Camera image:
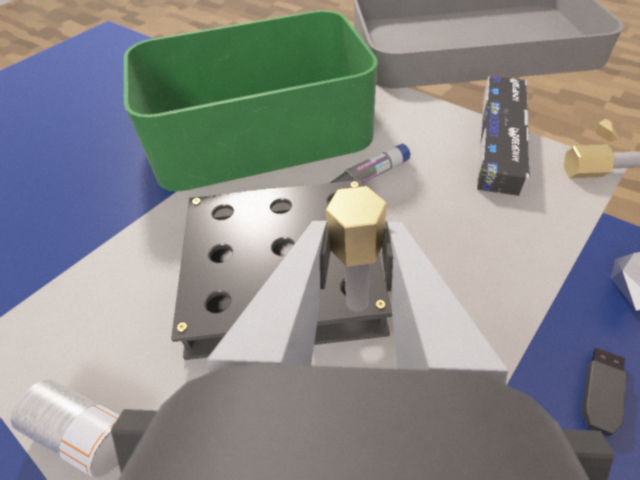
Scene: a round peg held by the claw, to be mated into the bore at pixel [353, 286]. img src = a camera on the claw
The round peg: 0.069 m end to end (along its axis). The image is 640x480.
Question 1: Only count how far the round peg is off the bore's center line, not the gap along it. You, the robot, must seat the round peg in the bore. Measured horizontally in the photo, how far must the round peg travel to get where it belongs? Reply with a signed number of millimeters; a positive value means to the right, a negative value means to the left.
-2 mm
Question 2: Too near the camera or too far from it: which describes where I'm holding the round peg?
Too near the camera.
